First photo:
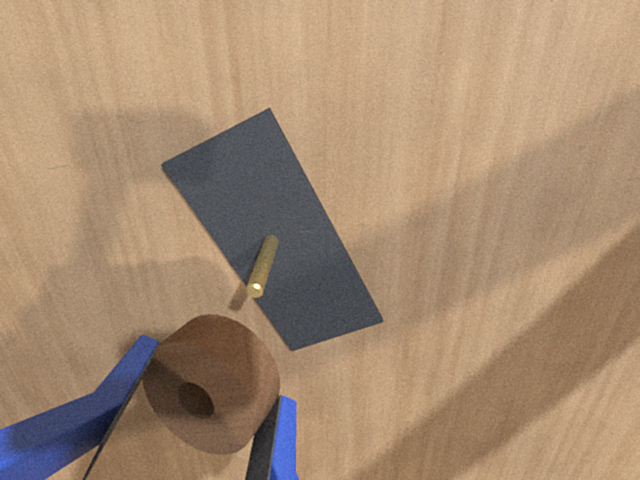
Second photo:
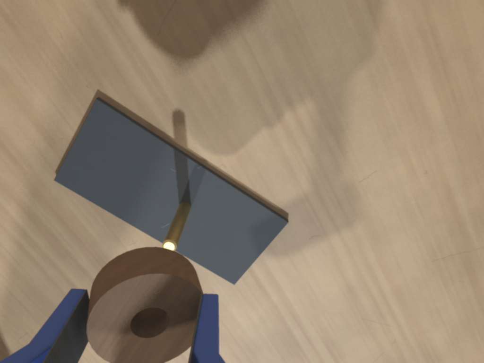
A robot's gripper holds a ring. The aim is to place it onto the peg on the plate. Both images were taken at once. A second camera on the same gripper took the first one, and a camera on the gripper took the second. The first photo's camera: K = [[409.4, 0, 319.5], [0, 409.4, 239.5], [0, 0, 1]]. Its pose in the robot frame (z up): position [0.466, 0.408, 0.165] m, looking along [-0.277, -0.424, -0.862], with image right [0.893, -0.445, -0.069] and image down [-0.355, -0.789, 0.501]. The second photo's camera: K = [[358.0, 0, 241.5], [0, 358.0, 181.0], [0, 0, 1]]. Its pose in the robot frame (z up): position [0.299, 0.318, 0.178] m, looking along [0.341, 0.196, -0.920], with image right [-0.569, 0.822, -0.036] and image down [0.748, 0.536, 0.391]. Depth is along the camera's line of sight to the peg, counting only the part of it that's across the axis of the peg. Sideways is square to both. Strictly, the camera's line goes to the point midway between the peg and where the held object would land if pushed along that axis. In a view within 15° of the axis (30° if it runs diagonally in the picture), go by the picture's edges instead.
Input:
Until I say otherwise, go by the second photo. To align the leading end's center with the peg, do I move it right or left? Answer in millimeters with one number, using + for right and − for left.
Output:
1.5
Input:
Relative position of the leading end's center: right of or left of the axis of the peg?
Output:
Left
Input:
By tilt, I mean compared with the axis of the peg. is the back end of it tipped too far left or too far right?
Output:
right
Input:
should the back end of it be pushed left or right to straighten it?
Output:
left
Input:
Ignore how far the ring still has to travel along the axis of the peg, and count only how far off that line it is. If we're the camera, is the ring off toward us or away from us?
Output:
toward us
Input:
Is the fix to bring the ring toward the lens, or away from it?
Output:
Away from the lens, 3.3 mm.
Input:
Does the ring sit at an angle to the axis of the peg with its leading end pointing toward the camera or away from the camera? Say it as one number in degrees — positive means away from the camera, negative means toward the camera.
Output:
8.4
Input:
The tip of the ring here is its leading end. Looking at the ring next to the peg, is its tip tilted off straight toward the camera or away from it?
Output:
Its tip is tilted off away from the camera.
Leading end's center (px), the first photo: [226, 367]
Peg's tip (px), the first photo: [254, 292]
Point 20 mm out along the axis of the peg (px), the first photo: [241, 328]
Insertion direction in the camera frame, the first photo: [0.07, -0.50, 0.86]
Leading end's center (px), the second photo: [146, 291]
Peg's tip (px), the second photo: [169, 246]
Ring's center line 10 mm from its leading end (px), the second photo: [148, 310]
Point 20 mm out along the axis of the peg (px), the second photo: [157, 275]
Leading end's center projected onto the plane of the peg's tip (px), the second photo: [168, 240]
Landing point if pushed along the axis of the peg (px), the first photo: [250, 298]
